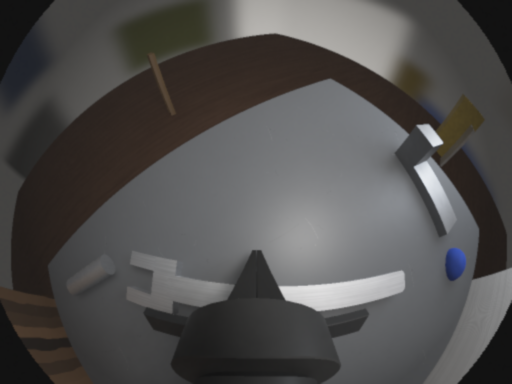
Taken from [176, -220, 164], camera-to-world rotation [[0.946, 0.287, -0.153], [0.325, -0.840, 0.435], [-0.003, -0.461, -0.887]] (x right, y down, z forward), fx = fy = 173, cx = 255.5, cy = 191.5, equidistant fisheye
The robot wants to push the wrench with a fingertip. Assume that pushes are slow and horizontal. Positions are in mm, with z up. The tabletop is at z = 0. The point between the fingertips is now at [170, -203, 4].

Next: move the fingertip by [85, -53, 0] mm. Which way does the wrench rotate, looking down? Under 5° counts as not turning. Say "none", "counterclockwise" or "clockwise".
clockwise
